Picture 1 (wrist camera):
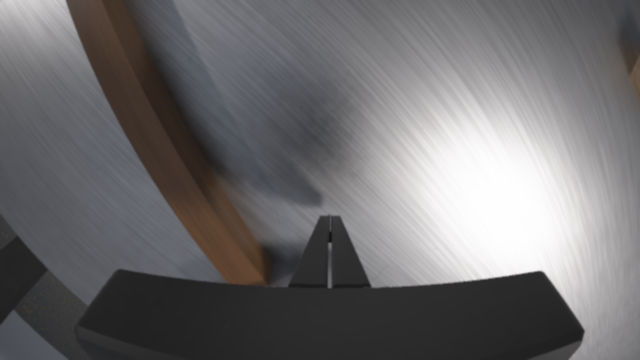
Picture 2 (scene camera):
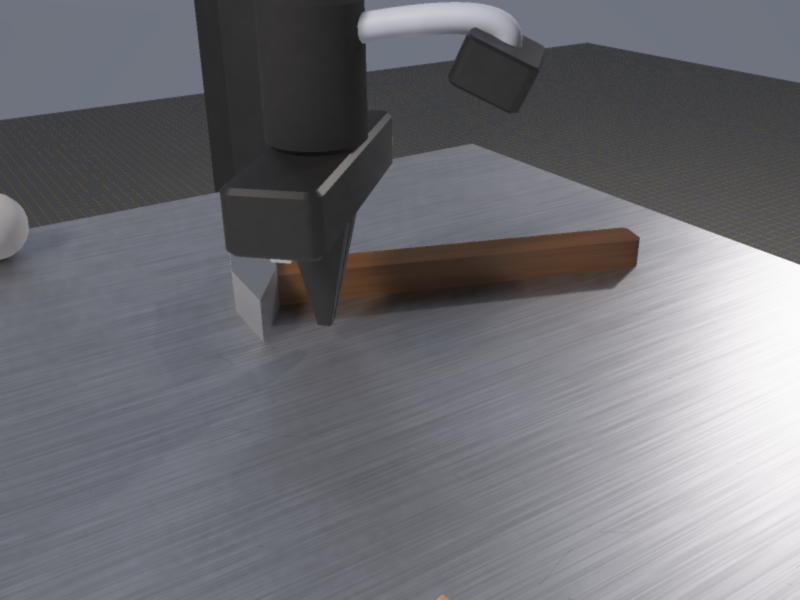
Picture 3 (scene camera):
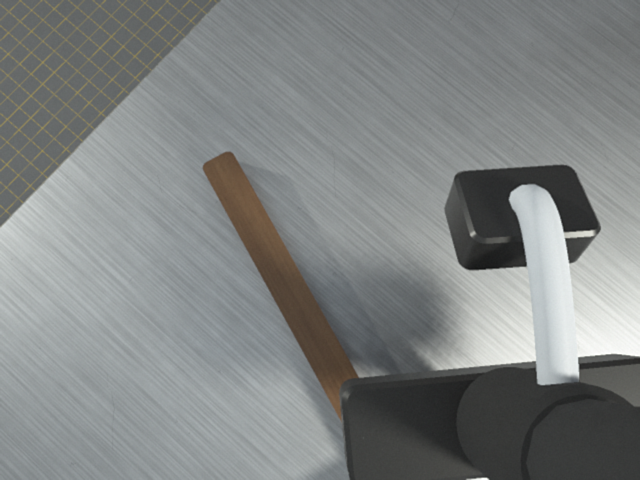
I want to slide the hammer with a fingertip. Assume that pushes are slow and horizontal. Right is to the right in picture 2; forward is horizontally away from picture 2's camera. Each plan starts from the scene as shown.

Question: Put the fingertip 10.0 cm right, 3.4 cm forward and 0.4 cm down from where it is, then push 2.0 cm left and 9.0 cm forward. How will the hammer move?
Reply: It slides, and turns counterclockwise by about 25° (seen from above).

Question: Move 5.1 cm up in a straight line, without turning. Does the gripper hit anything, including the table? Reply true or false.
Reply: false

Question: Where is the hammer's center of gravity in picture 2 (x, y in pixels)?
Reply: (282, 275)
